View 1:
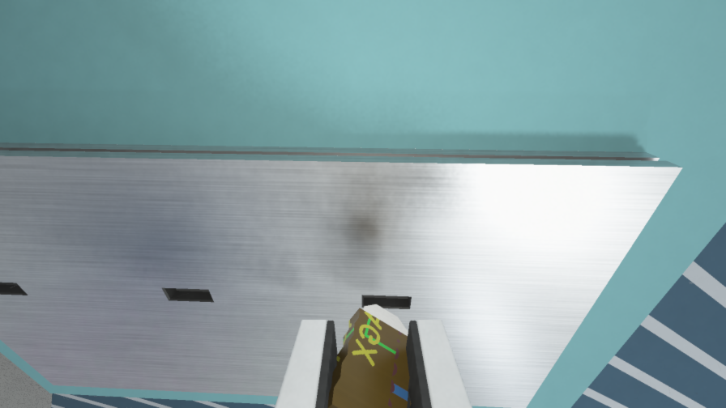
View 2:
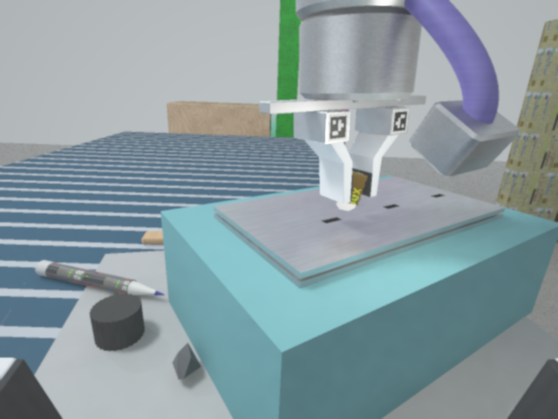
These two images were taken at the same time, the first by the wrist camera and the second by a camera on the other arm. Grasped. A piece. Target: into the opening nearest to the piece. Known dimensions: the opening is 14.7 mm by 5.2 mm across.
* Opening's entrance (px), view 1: (386, 302)
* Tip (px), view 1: (385, 312)
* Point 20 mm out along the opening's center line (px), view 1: (387, 367)
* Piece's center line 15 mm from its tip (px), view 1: (374, 366)
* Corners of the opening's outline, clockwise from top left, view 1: (363, 295), (410, 297), (408, 308), (363, 306)
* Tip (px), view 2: (343, 209)
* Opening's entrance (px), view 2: (331, 220)
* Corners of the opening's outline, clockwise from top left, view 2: (321, 220), (336, 217), (341, 219), (326, 223)
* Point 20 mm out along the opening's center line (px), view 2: (334, 193)
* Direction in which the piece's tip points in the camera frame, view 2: [-0.24, 0.92, 0.31]
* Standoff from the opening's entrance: 11 mm
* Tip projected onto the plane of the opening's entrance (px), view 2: (342, 224)
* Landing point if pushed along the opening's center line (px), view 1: (384, 280)
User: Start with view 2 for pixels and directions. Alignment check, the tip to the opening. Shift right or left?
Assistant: Left
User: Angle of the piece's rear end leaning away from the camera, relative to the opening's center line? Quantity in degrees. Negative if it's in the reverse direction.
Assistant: 4
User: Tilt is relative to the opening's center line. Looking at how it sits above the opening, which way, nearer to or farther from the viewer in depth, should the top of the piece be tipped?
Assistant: Toward the viewer
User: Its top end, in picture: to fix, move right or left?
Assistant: left
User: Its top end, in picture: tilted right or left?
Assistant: right
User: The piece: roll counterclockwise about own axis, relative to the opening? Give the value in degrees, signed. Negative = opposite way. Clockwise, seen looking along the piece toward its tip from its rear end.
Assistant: -28
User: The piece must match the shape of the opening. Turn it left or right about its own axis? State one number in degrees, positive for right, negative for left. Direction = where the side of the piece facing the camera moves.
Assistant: 28
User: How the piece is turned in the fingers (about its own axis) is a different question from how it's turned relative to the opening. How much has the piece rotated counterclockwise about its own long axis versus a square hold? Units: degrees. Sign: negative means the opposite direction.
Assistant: -29
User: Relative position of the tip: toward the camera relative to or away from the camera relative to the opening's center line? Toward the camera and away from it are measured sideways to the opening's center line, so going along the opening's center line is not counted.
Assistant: Toward
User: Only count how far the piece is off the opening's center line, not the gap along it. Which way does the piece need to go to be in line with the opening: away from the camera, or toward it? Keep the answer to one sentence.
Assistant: It needs to go away from the camera.
